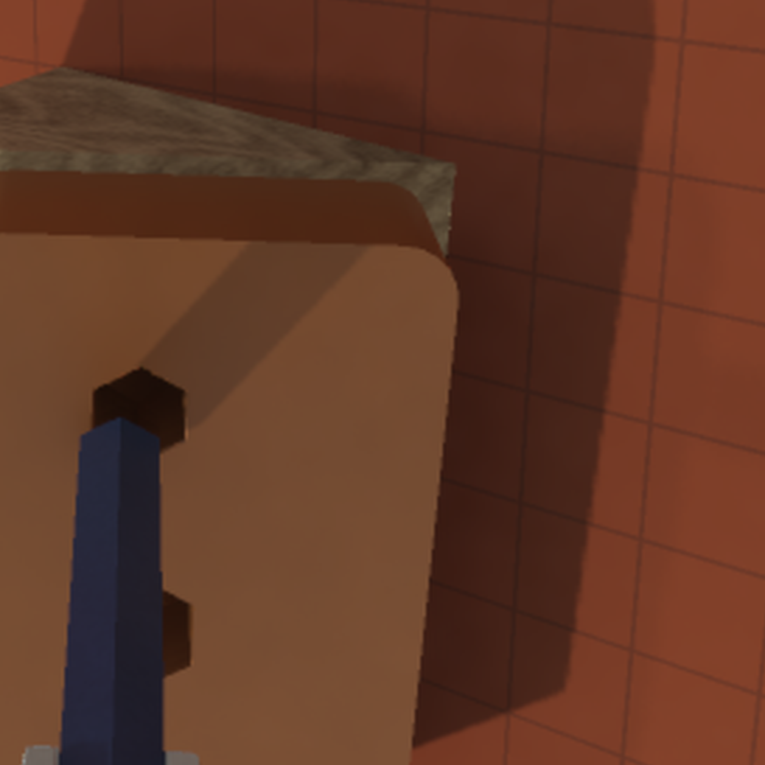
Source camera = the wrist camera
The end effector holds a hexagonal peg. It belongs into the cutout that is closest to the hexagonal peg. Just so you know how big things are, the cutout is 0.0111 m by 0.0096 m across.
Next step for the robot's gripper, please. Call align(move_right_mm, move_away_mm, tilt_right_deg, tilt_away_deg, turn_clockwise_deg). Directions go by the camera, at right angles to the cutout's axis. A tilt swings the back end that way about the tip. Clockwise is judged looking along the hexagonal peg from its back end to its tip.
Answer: align(2.1, -3.9, 0, -2, 0)
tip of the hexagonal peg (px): [119, 456]
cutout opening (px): [139, 415]
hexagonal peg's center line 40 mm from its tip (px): [112, 709]
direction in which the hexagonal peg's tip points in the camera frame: [0.05, -0.38, 0.92]
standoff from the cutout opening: 2 mm
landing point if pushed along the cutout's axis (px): [119, 448]
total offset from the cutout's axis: 4 mm
